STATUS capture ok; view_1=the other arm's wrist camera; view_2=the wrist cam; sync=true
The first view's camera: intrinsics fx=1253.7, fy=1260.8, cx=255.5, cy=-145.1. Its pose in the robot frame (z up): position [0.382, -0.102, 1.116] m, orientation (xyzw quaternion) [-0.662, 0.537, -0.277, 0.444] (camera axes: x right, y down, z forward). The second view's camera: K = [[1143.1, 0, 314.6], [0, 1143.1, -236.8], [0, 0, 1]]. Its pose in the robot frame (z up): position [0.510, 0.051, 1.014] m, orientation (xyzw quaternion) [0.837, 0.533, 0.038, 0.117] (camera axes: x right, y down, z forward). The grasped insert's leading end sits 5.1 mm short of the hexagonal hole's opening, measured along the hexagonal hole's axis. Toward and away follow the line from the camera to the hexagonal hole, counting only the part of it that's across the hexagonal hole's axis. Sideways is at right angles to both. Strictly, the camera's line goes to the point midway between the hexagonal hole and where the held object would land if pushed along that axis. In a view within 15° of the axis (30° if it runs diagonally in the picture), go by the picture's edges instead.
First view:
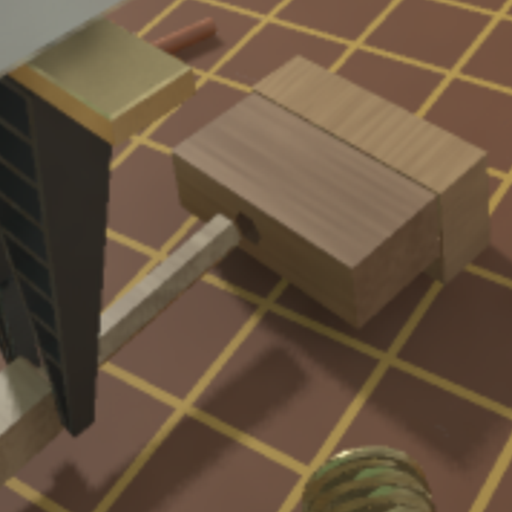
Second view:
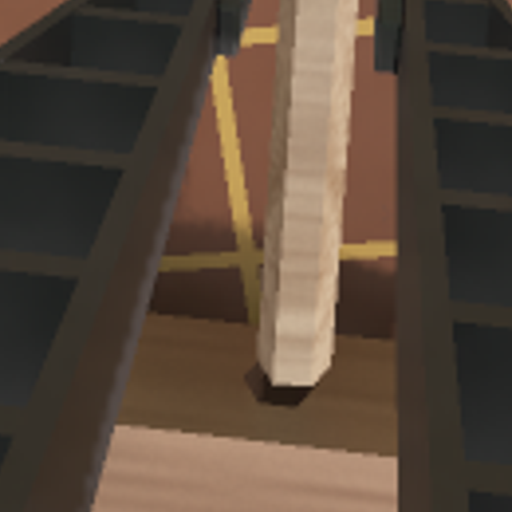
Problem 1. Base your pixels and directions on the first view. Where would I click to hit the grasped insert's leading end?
(228, 229)
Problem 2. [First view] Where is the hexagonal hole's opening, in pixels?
(248, 228)
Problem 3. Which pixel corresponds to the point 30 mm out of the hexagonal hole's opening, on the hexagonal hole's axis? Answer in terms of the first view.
(159, 298)
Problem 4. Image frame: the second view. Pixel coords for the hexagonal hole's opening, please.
(280, 380)
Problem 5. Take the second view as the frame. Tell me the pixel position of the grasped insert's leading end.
(294, 362)
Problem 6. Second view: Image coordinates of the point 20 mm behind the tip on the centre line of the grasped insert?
(303, 221)
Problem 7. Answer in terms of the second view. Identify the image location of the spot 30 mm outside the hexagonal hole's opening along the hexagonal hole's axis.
(298, 180)
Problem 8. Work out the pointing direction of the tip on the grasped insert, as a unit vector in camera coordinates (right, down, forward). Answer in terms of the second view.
[-0.06, 0.98, 0.18]
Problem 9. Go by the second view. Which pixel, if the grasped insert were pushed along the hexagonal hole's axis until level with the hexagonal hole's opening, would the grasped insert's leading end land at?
(291, 395)
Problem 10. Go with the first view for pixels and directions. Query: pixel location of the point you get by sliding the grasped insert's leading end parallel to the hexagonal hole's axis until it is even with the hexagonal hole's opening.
(242, 218)
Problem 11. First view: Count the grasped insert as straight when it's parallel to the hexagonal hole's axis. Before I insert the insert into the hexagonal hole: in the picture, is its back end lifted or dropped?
Dropped
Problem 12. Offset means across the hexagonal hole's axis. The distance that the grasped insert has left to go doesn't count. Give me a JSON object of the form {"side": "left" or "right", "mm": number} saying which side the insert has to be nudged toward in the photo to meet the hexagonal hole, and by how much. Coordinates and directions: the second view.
{"side": "left", "mm": 2}
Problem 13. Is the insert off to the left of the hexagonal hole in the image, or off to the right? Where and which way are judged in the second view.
It's off to the right.
